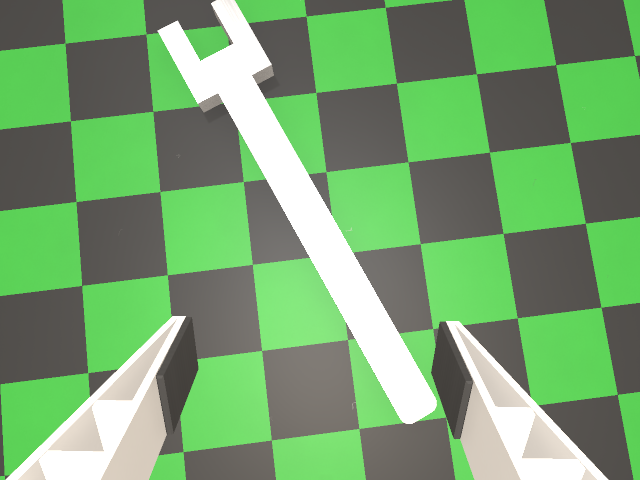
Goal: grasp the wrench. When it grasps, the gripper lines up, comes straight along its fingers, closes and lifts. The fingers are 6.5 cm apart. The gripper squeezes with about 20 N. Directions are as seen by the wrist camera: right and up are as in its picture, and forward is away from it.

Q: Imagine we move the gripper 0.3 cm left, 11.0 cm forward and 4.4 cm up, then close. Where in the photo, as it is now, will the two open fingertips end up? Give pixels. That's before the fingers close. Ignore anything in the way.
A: [250, 209] and [371, 212]

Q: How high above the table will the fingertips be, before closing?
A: 1.1 cm

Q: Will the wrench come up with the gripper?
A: No

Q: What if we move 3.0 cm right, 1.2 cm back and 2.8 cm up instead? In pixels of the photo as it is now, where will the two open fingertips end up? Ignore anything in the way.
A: [302, 238] and [568, 243]

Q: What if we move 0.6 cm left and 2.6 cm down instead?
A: [174, 437] and [413, 441]

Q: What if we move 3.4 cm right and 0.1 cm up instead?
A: [320, 338] and [558, 342]

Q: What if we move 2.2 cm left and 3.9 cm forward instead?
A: [168, 316] and [346, 319]
